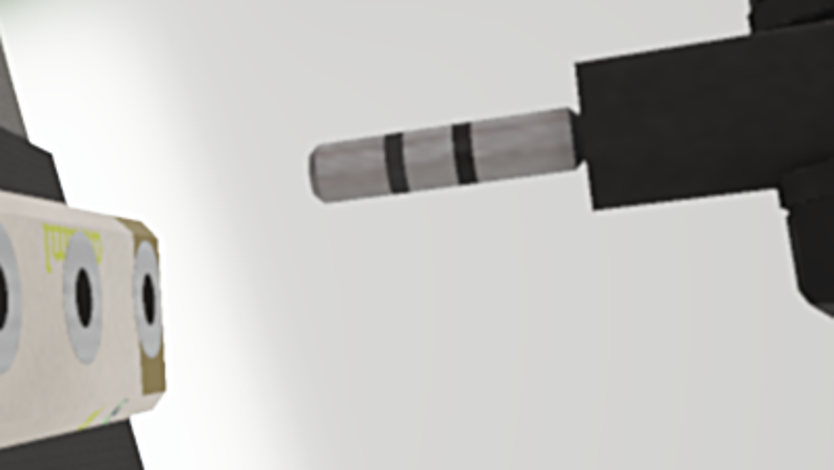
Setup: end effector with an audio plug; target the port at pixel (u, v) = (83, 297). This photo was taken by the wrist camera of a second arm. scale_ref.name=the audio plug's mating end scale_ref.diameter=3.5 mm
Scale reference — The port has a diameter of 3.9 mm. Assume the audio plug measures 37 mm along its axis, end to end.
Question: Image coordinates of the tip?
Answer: (312, 175)
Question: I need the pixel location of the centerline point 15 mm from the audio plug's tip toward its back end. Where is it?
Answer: (604, 134)
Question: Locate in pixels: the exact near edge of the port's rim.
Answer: (74, 299)
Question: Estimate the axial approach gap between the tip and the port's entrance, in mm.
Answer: 15
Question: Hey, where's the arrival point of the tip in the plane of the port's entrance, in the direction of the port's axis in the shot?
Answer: (62, 198)
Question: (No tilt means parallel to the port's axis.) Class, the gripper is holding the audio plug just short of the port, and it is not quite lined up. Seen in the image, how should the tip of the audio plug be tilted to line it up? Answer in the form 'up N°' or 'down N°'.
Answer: up 3°
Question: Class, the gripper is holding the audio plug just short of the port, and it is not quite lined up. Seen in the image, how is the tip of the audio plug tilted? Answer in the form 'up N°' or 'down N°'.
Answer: down 3°
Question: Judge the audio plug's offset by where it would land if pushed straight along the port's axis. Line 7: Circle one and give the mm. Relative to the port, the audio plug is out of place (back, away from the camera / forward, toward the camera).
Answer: Forward, toward the camera, 3 mm
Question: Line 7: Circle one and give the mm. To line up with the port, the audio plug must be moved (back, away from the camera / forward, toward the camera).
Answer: Back, away from the camera, 3 mm
